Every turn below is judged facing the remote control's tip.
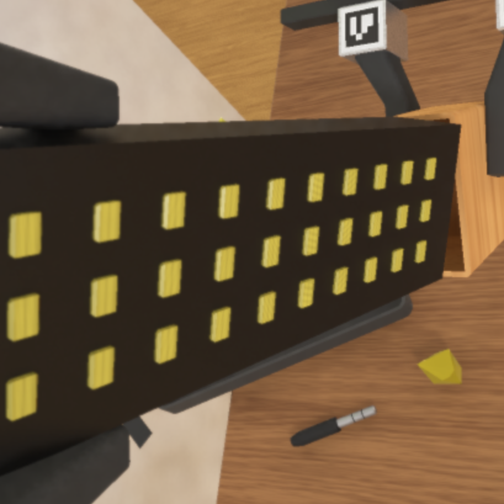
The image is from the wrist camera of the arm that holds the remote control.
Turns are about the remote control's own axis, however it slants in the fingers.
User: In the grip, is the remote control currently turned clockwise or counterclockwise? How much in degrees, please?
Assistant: 9.9° counterclockwise
